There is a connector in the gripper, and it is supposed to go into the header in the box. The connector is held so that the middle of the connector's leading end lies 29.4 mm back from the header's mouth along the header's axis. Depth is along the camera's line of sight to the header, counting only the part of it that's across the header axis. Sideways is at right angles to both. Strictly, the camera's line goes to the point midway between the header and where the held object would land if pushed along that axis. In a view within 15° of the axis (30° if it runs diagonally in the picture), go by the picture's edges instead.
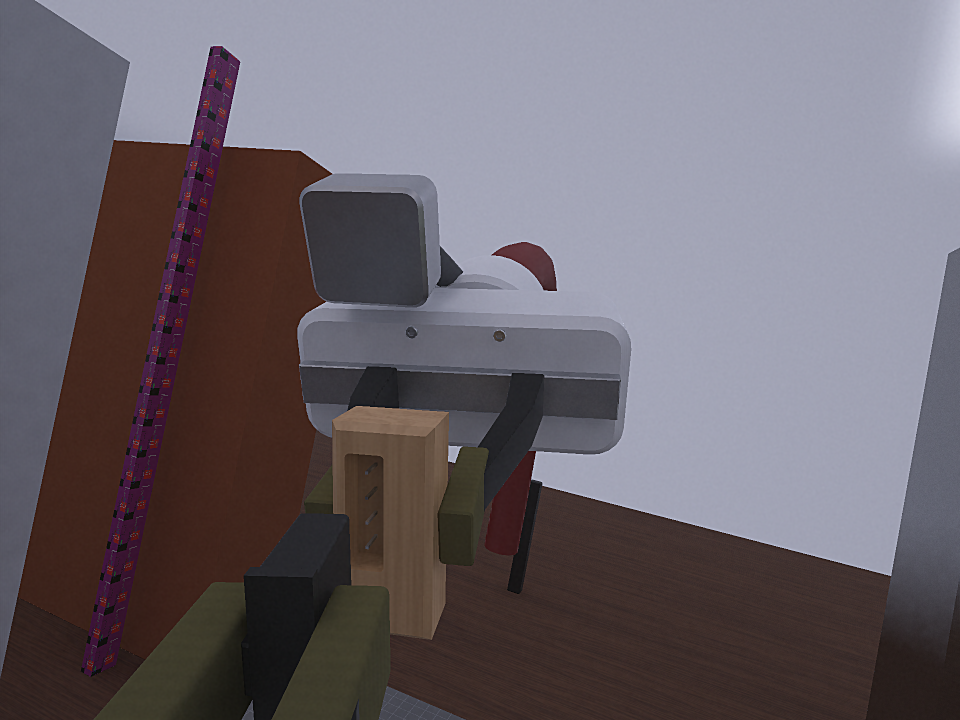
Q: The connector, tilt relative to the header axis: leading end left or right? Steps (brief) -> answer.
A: Leading end at [327, 586]
10 mm back along its center line: [307, 626]
If it were straight, that would be at [298, 623]
The difference has a component of 8.7 px right
At about 6.59 px/mm, that's 8.7 / 6.59 = 1.3 mm
Its back end leans asin(1.3 / 10) = 7° that way, so its leading end points left
Answer: left
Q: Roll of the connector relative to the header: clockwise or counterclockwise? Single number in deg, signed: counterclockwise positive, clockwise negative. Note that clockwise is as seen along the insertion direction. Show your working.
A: Across its leading end, its midline runs from [302, 586] to [351, 587]
Matched to the header, that would run from [302, 585] to [351, 587]
So it's rolled about 1° counterclockwise
Answer: 1
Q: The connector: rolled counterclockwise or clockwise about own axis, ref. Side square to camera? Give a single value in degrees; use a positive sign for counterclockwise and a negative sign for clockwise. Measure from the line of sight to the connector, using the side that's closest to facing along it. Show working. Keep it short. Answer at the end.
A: Across its leading end, its midline runs from [302, 586] to [351, 587]
Square to the camera, that would run from [304, 576] to [349, 597]
So it's rolled about 26° counterclockwise
Answer: 26
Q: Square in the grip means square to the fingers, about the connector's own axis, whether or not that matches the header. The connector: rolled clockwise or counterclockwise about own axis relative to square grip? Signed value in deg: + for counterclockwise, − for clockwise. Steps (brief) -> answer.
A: Across its leading end, its midline runs from [302, 586] to [351, 587]
Square in the fingers, that would run from [302, 586] to [351, 587]
So it's rolled about 0°
Answer: 0
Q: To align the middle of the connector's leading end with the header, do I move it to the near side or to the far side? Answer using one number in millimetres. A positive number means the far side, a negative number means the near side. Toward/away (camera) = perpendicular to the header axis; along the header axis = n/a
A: 3.2
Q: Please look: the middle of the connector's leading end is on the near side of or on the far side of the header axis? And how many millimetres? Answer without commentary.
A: near side, 3.2 mm
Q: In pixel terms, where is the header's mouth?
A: [364, 513]
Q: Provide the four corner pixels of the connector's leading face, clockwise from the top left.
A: [298, 512], [349, 513], [354, 657], [305, 656]
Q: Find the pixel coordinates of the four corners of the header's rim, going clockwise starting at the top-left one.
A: [344, 453], [383, 456], [383, 572], [345, 568]
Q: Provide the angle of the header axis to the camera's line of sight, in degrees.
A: 32°
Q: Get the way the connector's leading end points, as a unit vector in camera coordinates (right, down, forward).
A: [0.02, -0.18, 0.98]
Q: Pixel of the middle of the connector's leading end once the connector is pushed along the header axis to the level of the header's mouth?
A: [384, 513]
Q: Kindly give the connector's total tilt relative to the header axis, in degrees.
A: 8°
